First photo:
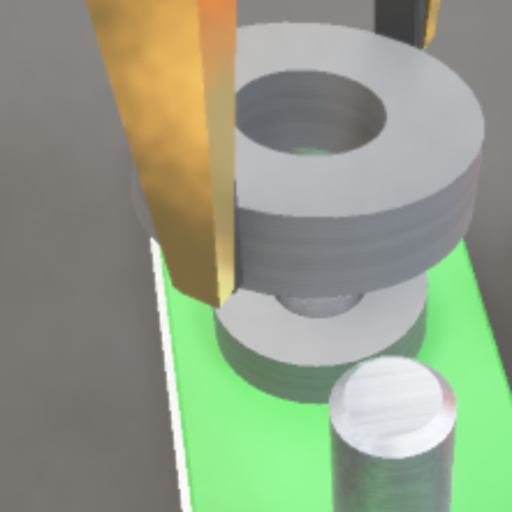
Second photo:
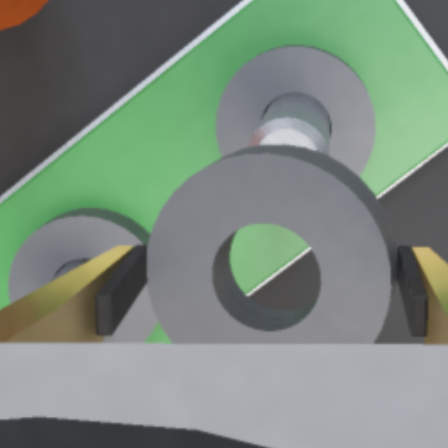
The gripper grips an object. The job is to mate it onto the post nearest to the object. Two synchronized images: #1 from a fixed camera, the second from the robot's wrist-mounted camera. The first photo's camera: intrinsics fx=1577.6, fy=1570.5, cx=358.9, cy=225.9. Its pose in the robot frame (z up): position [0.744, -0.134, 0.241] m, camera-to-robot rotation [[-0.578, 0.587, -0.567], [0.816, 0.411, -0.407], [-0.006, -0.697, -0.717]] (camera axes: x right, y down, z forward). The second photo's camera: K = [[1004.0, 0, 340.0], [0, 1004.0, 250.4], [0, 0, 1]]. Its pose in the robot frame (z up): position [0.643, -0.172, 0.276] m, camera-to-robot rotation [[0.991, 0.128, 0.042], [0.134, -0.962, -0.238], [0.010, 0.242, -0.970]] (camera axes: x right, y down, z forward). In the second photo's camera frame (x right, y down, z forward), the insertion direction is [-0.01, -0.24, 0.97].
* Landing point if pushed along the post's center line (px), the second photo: (288, 220)
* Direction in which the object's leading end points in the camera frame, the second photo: [0.16, -0.24, 0.96]
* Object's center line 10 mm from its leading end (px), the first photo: (307, 119)
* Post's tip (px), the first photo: (392, 396)
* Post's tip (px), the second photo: (286, 161)
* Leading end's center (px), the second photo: (281, 260)
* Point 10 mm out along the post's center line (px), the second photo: (284, 169)
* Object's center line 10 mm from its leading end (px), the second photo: (267, 276)
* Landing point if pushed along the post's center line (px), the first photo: (311, 364)

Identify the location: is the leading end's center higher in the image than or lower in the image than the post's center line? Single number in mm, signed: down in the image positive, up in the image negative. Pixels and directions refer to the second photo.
12

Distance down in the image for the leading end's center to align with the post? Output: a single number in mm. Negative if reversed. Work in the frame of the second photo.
-12
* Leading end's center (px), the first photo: (303, 190)

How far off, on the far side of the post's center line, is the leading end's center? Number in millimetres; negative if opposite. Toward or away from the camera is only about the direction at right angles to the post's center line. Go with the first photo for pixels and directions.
6

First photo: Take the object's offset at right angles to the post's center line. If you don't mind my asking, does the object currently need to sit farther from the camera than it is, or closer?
closer
